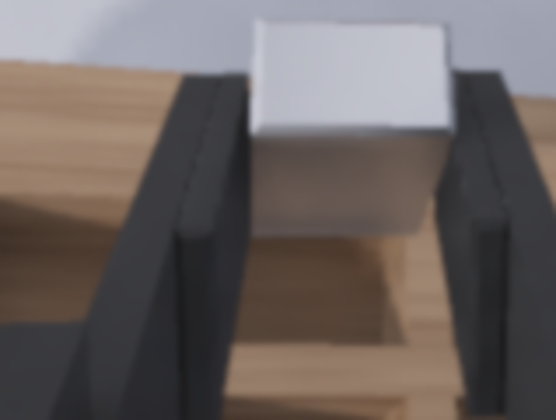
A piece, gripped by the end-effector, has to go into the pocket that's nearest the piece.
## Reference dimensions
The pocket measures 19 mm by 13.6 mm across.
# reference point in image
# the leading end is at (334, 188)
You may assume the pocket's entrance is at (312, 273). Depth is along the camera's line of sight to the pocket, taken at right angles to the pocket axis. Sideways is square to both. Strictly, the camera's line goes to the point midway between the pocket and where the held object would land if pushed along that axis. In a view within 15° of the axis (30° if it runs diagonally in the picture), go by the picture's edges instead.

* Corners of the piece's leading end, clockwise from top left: (261, 145), (407, 146), (409, 231), (258, 232)
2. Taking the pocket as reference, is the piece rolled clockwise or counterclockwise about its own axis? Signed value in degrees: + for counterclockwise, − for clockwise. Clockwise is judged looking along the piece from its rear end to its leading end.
0
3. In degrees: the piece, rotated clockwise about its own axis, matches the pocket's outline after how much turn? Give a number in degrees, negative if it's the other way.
0
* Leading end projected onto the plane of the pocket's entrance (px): (311, 231)
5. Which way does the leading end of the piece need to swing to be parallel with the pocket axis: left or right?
Left
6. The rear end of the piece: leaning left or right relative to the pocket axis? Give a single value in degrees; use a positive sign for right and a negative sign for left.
-6
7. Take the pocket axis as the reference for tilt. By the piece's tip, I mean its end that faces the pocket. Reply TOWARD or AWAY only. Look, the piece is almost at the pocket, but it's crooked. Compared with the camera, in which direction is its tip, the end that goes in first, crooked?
AWAY
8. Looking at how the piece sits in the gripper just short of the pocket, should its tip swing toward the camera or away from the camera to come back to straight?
Its tip should swing 4° toward the camera.
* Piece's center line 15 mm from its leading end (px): (345, 124)
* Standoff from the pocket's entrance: 12.7 mm
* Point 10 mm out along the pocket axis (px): (331, 242)
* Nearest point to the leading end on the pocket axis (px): (336, 233)
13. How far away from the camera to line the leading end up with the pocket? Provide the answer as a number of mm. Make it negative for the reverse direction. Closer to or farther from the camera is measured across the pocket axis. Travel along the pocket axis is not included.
-3.5
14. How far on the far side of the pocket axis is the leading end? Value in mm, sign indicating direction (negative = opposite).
3.5
